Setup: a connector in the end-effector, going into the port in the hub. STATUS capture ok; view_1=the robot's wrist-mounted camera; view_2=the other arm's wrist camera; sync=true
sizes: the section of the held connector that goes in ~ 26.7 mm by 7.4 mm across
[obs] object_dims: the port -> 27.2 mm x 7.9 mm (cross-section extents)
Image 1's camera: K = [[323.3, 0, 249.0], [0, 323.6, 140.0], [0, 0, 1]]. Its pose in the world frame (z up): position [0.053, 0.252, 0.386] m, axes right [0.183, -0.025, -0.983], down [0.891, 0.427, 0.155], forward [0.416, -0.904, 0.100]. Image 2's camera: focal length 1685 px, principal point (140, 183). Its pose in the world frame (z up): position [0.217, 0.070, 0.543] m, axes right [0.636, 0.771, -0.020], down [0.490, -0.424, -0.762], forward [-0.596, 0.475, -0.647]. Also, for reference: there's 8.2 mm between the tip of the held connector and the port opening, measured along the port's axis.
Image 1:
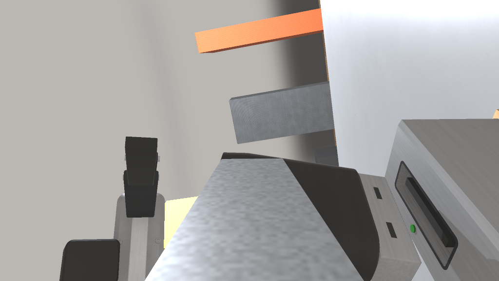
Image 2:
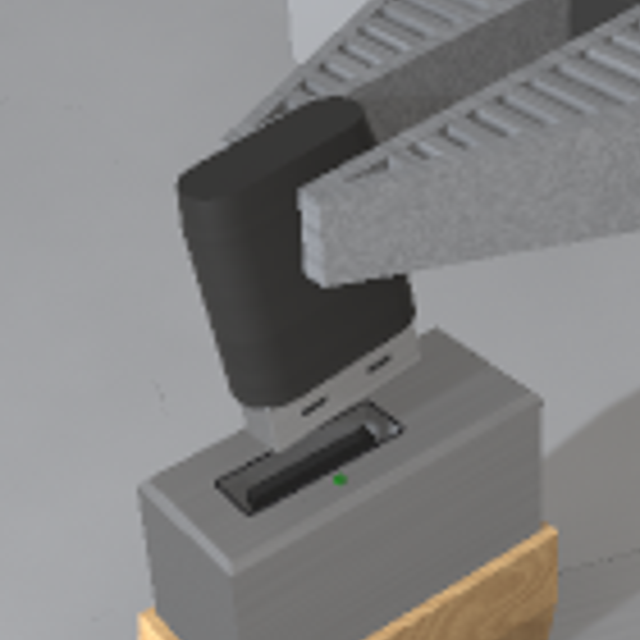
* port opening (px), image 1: (420, 208)
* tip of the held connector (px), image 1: (395, 224)
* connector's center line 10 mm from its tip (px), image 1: (351, 218)
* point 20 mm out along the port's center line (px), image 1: (337, 209)
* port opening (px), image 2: (310, 456)
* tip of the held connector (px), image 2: (336, 396)
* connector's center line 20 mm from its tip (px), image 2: (306, 281)
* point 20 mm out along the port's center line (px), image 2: (301, 346)
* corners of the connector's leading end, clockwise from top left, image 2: (247, 433), (390, 340), (423, 359), (278, 454)
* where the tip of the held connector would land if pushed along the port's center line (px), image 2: (339, 439)
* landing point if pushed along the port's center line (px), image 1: (431, 224)

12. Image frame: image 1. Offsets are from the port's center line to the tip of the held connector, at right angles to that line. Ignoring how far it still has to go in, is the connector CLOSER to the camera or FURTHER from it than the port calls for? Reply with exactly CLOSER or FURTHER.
CLOSER

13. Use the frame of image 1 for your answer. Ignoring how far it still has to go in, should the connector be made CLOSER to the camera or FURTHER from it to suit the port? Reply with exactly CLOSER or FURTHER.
FURTHER

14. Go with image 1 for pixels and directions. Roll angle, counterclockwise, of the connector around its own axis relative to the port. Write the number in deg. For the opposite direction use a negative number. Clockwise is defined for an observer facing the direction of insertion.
0.7

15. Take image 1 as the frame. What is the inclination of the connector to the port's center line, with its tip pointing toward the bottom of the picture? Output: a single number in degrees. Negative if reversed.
8.9

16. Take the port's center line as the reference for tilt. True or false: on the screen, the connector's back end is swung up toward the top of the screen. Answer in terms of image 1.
True

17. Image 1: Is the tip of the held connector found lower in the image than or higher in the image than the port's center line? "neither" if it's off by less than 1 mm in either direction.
lower

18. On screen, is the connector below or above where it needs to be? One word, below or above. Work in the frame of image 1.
below
